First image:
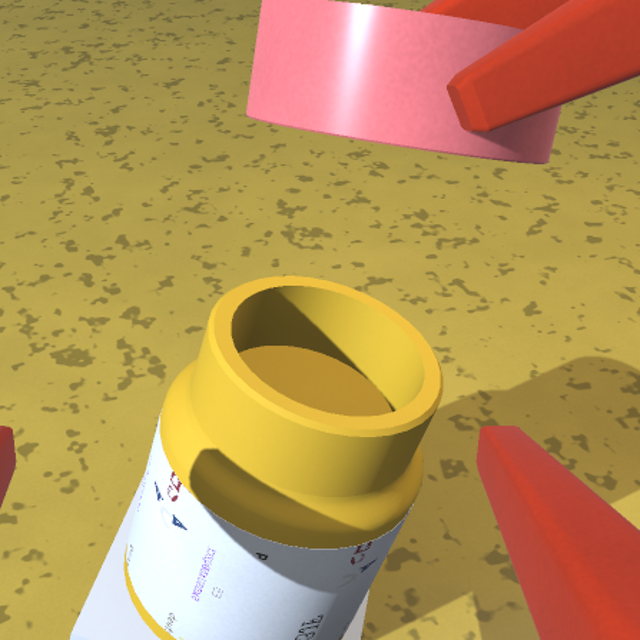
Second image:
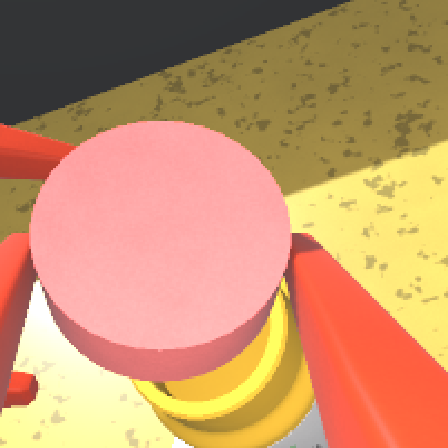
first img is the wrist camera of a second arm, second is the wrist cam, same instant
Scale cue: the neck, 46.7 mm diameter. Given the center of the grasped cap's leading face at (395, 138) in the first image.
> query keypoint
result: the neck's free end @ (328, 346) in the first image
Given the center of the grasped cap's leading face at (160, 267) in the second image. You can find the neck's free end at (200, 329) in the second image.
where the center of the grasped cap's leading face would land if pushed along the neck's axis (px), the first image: (324, 326)
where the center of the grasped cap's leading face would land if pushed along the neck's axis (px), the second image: (223, 326)

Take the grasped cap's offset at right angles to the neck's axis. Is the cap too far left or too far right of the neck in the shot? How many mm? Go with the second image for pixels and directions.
Right, 6 mm

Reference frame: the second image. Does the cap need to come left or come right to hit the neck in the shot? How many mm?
Left, 6 mm

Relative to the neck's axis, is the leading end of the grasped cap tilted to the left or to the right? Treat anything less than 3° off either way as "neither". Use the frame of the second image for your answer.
left

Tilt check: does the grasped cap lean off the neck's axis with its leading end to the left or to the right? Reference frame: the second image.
left
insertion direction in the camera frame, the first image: [-0.24, 0.72, 0.65]
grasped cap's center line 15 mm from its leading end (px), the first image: (412, 45)

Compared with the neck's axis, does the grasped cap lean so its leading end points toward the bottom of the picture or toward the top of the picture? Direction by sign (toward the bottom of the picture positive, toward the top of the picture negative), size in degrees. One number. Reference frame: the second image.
2

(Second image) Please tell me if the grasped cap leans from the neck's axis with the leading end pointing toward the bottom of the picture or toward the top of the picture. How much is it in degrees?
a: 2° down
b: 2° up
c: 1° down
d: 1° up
a
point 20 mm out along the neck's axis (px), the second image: (170, 303)
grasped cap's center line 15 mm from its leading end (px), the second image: (160, 233)
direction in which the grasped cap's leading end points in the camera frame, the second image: [0.00, 0.50, 0.87]

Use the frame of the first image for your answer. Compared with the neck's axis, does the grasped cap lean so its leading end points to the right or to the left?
right

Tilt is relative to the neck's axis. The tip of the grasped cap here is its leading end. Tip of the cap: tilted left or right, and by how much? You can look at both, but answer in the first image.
Right by 11°
